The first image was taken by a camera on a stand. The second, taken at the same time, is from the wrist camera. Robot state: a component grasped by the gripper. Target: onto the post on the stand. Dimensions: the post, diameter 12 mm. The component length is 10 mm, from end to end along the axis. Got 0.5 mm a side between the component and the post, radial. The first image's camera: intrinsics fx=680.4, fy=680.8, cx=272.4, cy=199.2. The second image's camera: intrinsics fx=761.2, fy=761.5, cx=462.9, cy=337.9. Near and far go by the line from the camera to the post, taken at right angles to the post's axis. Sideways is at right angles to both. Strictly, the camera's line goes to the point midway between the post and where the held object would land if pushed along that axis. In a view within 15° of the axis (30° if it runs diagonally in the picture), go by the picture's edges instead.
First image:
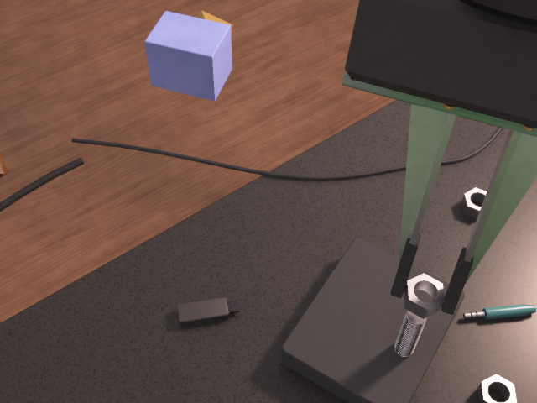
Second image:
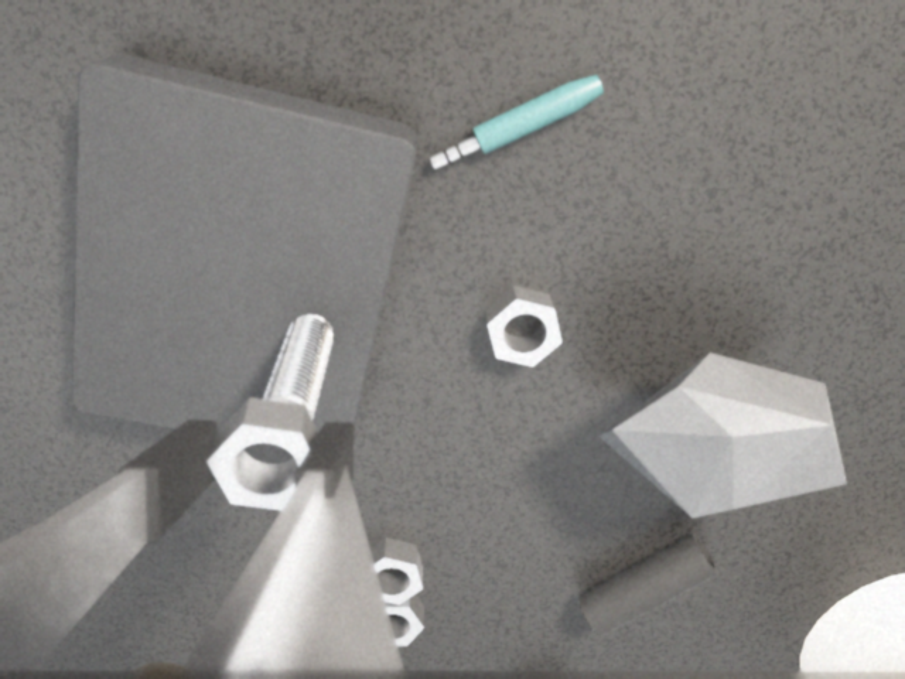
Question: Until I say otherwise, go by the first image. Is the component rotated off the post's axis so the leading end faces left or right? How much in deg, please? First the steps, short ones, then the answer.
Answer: Leading end at (421, 300)
10 mm back along its center line: (425, 291)
If it were straight, that would be at (424, 291)
The difference has a component of 1.2 px right
At about 1.96 px/mm, that's 1.2 / 1.96 = 0.6 mm
Its tail end leans asin(0.6 / 10) = 3° that way, so its leading end points left
So: Left, 3°

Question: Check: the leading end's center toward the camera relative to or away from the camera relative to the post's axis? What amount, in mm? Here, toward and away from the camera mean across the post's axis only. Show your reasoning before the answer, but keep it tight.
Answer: The first image: leading end at (421, 300), post at (417, 314)
The second image: leading end at (271, 439), post at (285, 418)
Let g be the gap along the axis, d the offset away from the first image's camera, and s the offset to the right in the first image
s ≈ -0.8 mm
In the first image it looks 7.9 mm out along the axis: 0.51 g + 0.86 d = 7.9
In the second image it looks 4.9 mm out along the axis: 0.58 g - 0.8 d - 0.18 s = 4.9
Solving: g = 11.5 mm, d = 2.4 mm
So: Away, 2.4 mm
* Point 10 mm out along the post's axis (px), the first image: (420, 306)
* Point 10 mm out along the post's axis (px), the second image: (276, 444)
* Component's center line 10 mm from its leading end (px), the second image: (265, 468)
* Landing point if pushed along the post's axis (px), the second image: (281, 409)
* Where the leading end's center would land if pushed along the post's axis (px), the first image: (416, 310)
